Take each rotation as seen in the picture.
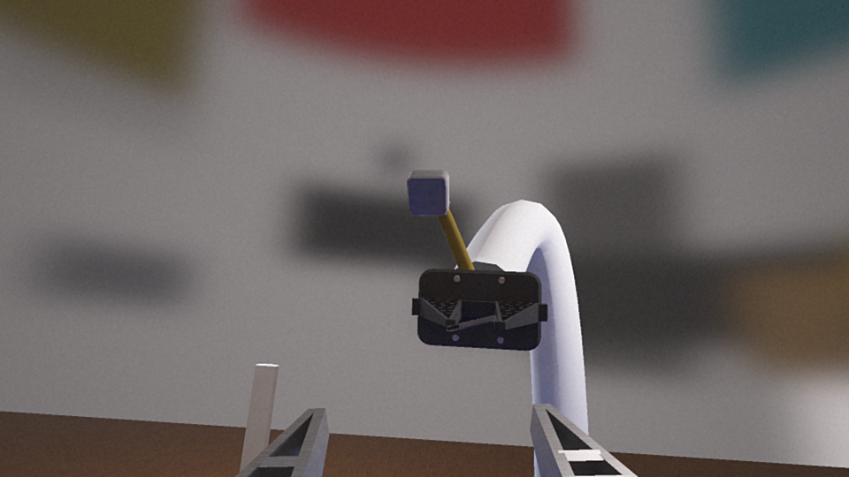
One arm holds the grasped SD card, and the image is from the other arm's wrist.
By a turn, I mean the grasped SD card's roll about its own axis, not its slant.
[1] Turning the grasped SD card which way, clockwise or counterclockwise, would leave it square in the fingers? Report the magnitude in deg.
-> Clockwise, 16°

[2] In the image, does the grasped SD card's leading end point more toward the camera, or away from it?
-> Toward

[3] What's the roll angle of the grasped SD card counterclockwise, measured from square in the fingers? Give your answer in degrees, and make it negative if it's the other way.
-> 16
